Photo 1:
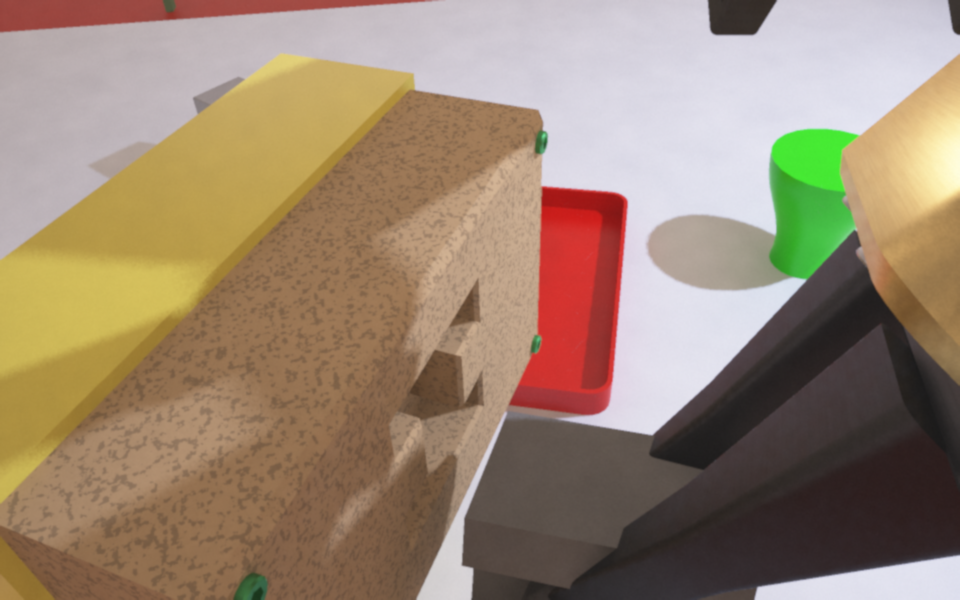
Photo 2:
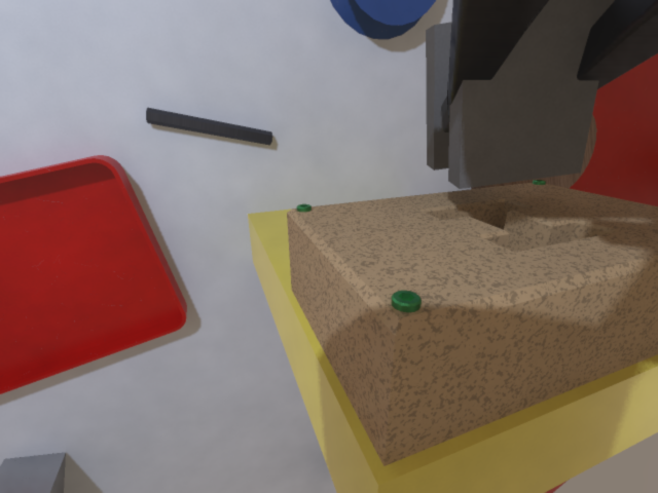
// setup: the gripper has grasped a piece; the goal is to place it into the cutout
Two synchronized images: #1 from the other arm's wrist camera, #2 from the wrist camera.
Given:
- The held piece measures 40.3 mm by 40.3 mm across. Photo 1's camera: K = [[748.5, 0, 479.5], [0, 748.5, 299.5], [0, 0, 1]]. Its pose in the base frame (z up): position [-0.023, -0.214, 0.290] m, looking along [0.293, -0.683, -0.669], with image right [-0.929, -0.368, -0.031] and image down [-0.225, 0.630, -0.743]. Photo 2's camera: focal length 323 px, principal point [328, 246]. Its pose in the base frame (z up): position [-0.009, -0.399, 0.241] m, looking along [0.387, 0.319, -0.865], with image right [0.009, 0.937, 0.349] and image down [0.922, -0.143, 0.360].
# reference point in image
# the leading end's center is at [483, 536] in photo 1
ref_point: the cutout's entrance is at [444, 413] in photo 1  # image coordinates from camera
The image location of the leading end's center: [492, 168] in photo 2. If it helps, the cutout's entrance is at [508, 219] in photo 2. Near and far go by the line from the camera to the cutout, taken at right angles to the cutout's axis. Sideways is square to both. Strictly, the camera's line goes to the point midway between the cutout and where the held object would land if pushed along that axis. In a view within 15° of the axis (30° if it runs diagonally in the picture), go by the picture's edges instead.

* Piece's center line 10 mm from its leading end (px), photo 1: [528, 545]
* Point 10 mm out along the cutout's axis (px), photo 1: [488, 426]
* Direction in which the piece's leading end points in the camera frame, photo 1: [-0.97, -0.13, 0.20]
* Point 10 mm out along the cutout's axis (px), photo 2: [515, 190]
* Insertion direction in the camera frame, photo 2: [0.01, 0.92, 0.39]
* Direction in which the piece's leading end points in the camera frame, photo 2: [0.14, 0.89, 0.43]
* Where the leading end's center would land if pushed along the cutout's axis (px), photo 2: [486, 200]
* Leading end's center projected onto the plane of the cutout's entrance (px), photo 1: [429, 517]
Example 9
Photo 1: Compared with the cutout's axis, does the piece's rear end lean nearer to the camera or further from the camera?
Further
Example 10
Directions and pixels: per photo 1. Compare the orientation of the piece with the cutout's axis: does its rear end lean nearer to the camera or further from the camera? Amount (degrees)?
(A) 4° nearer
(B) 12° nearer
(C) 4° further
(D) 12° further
C
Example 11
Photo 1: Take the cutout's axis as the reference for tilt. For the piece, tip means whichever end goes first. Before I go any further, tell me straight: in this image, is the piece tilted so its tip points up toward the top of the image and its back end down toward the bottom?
No
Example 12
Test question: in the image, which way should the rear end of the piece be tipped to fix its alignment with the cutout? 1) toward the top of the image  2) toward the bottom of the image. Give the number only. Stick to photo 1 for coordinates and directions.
2
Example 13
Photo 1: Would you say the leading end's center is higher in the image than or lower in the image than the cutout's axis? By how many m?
0.0221 m lower
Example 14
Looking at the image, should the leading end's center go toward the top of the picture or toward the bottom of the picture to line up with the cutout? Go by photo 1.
Up
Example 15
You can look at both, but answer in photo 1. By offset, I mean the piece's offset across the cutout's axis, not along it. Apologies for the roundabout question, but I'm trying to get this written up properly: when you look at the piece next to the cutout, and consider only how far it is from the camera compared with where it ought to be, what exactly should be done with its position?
Move it closer to the camera
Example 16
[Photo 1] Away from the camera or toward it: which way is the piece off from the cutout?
away
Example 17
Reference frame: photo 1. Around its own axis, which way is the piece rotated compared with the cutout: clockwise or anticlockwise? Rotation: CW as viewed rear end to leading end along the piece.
Clockwise
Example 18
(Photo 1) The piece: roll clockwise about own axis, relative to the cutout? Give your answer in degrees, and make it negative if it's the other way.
20
